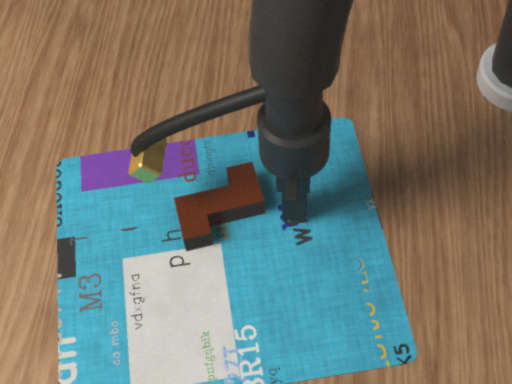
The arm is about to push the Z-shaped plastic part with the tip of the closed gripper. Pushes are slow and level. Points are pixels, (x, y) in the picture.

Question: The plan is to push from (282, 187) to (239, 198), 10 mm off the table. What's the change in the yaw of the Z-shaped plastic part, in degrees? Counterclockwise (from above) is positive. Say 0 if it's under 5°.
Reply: 0
